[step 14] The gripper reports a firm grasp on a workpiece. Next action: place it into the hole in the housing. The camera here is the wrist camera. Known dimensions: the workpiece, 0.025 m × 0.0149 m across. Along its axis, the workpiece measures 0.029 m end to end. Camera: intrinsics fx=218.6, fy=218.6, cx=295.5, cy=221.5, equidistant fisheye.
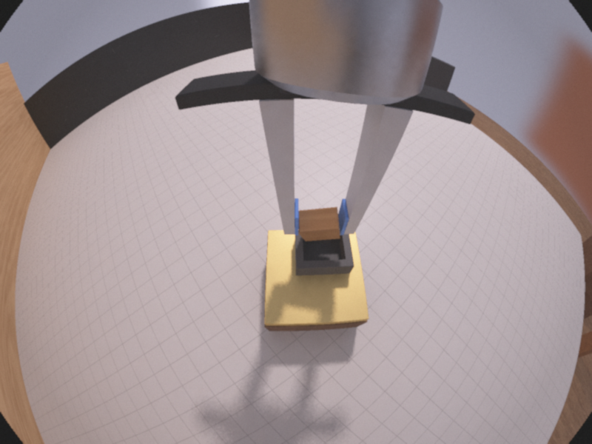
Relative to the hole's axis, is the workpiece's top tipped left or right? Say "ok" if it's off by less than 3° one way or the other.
left
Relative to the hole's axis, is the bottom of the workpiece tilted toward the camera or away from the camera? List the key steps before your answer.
Bottom at (322, 230)
20 mm back along its center line: (319, 223)
If it were straight, that would be at (325, 214)
The difference has a component of 9.0 px toward the camera
At about 1.24 px/mm, that's 9.0 / 1.24 = 7.3 mm
Its top leans asin(7.3 / 20) = 21° that way, so its bottom points away from the camera
So: away
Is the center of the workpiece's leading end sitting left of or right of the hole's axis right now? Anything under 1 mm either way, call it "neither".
left
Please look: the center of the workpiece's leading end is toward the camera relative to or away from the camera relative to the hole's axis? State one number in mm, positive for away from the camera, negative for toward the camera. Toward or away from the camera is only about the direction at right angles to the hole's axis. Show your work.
Bottom at (322, 230), hole at (323, 247)
Gap along the axis ≈ 6.4 mm
Pushed straight in, it lands at (321, 234)
Its miss has a component of 12.2 px away from the camera
Scale that way ≈ 1.16 px/mm
Offset = 12.2 / 1.16 = 10.5 mm
So: 10.5
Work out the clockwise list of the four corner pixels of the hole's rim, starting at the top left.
(302, 236), (342, 235), (345, 259), (303, 260)
